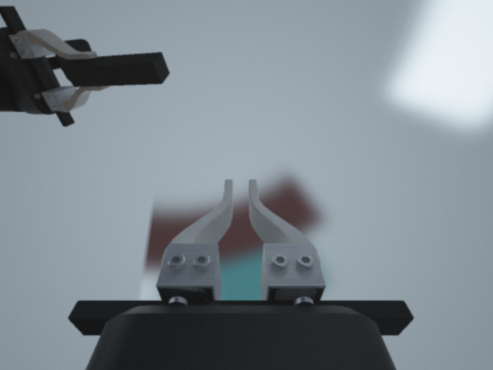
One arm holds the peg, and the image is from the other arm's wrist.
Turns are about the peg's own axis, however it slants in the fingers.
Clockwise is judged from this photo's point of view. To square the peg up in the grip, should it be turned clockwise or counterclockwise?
Clockwise

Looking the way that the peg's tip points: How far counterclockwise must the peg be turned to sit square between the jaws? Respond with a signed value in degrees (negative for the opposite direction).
16

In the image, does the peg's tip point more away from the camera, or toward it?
Toward

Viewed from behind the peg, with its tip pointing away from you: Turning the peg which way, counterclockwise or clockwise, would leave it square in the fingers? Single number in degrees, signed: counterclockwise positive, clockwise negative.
16

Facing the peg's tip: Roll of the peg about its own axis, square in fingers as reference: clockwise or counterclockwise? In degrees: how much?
16° counterclockwise
